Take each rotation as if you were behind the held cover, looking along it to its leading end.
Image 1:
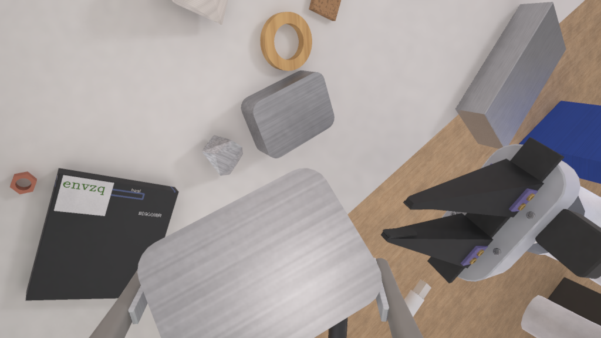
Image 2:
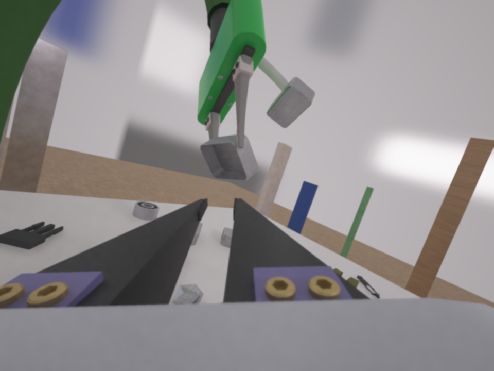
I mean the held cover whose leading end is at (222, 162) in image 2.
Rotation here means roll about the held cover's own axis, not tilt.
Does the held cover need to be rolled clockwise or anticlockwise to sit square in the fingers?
Clockwise

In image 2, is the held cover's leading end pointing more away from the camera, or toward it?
Toward

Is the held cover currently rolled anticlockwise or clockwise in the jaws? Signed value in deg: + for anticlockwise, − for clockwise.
28.4
